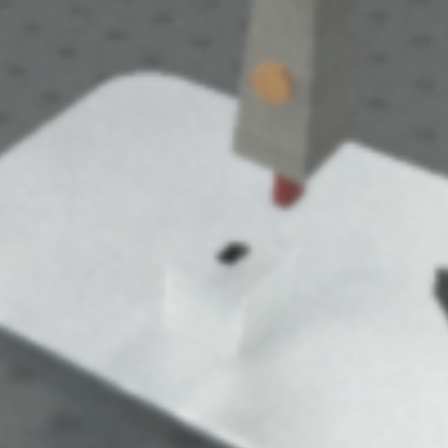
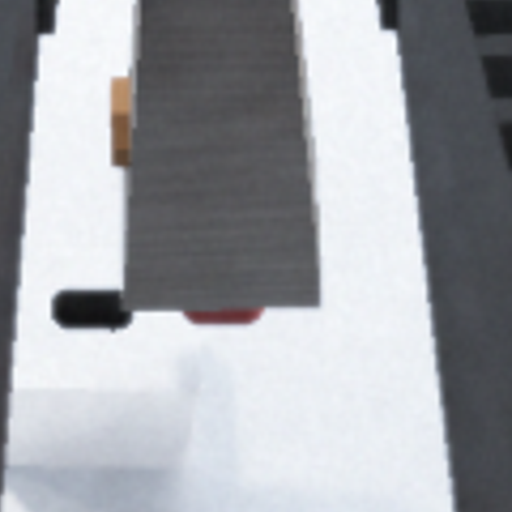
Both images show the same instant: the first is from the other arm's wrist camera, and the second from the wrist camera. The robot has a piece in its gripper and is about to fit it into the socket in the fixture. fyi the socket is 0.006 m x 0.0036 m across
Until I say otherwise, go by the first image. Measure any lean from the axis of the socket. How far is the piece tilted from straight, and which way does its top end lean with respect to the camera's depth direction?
4.9 degrees, top end toward the camera
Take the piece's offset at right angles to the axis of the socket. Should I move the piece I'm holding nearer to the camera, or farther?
I should move it nearer.
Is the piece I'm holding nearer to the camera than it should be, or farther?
It's farther than it should be.
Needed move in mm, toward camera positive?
6.2 mm
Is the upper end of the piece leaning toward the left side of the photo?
Yes
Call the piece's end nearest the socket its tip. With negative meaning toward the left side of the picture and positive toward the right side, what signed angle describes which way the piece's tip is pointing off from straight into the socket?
+2.9°
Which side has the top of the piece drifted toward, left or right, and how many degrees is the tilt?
Left, 2.9°
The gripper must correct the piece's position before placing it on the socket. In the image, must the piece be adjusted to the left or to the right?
To the left
